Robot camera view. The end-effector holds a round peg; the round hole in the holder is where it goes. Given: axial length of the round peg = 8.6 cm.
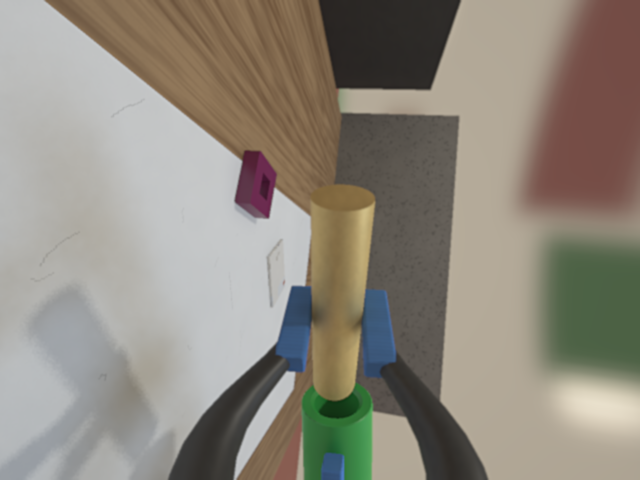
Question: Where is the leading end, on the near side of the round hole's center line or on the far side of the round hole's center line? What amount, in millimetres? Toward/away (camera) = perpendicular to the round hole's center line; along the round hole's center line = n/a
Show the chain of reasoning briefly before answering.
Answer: Leading end at (333, 379), round hole at (336, 399)
Gap along the axis ≈ 12.5 mm
Pushed straight in, it lands at (334, 406)
Its miss has a component of 6.5 px to the near side
Scale that way ≈ 1.54 px/mm
Offset = 6.5 / 1.54 = 4.2 mm
Final answer: Near side, 4.2 mm
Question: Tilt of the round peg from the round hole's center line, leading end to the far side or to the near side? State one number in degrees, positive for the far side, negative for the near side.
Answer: 25
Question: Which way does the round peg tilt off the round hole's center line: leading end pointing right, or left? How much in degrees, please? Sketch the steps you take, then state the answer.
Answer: Leading end at (333, 379)
50 mm back along its center line: (338, 293)
If it were straight, that would be at (332, 266)
The difference has a component of 5.2 px right
At about 2.63 px/mm, that's 5.2 / 2.63 = 2.0 mm
Its back end leans asin(2.0 / 50) = 2° that way, so its leading end points left
Final answer: Left, 2°
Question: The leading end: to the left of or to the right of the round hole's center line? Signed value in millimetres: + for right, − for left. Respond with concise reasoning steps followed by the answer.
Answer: Leading end at (333, 379), round hole at (336, 399)
Gap along the axis ≈ 12.5 mm
Pushed straight in, it lands at (334, 406)
Its miss has a component of 2.4 px left
Scale that way ≈ 2.24 px/mm
Offset = 2.4 / 2.24 = 1.1 mm
Final answer: -1.1
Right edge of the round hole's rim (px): (359, 399)
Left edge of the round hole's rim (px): (314, 399)
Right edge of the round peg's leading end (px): (354, 379)
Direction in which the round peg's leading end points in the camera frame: [-0.02, 0.85, 0.52]
